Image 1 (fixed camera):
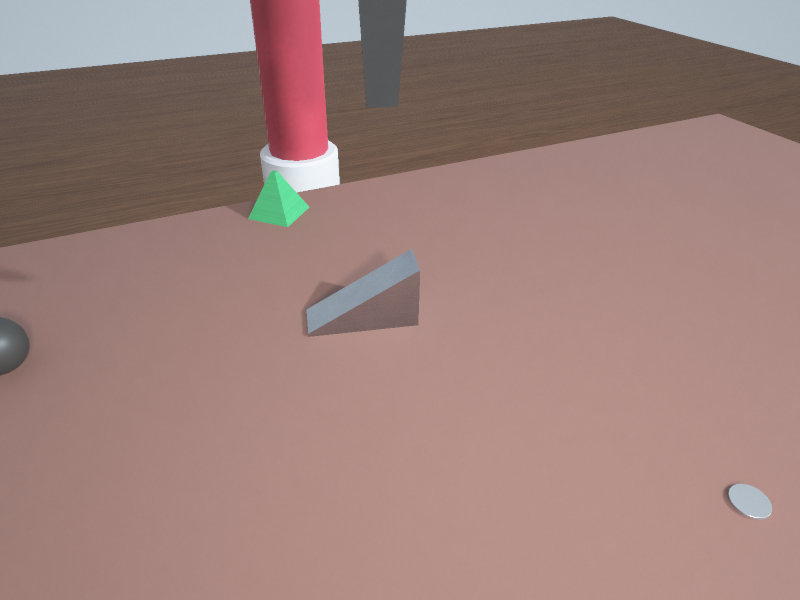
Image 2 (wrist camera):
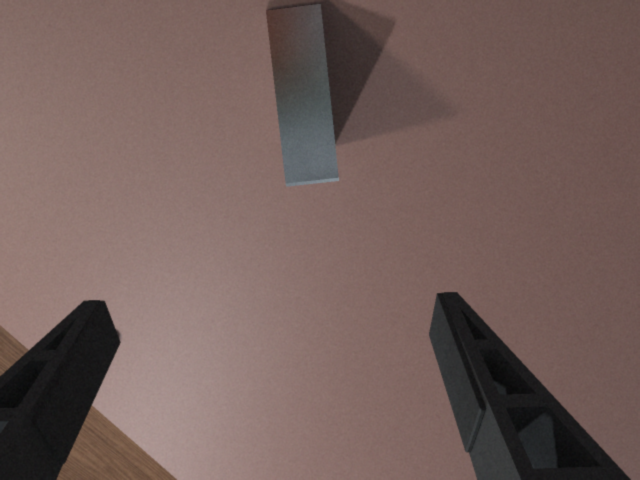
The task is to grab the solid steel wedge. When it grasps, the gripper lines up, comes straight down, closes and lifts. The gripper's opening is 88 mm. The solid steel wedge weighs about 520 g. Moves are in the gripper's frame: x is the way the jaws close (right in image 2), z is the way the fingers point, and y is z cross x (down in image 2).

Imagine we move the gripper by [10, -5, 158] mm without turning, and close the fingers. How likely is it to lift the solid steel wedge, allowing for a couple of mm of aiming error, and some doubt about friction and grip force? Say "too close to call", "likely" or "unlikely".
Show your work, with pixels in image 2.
Open fingertips: [230, 114] and [385, 112]
Their height above the table: 24 mm
Way in: clear.
The fingers overlap it by 13 mm from their tips.
Width at the pads: 30 mm
Once gripped, the pads press on it head-on.
Weight: about 520 g
Center of mass: [305, 113], 2 mm horizontally from the middle of where it's gripped
The pads can hold that.
Answer: likely
